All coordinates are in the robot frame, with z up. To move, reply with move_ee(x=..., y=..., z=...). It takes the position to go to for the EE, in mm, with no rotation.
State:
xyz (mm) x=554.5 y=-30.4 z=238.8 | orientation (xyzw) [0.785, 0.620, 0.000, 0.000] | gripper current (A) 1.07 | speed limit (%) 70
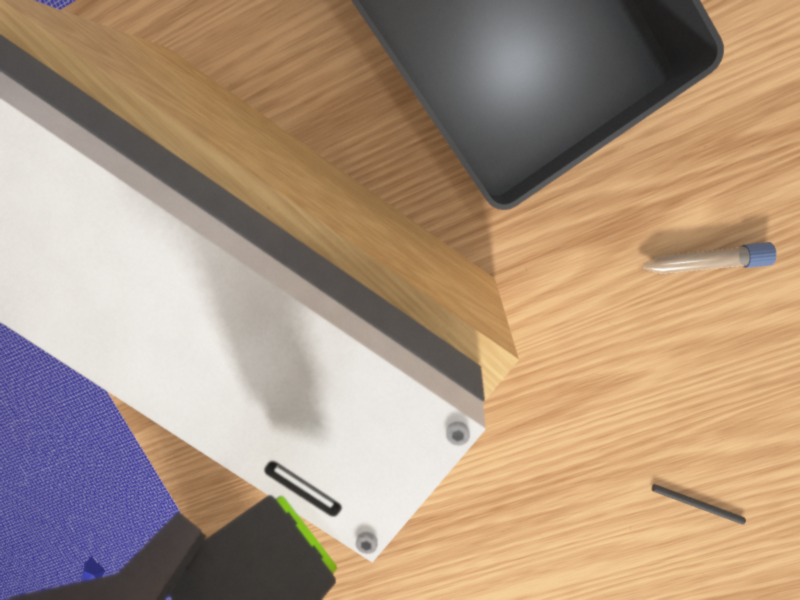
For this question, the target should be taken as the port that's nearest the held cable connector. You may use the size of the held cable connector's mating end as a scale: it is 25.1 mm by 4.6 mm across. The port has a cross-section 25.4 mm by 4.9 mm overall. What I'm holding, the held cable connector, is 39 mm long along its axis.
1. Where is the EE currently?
x=554.5 y=-30.4 z=238.8
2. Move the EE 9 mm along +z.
move_ee(x=554.5, y=-30.4, z=247.8)
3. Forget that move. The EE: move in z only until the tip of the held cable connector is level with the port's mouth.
move_ee(x=554.5, y=-30.4, z=224.3)
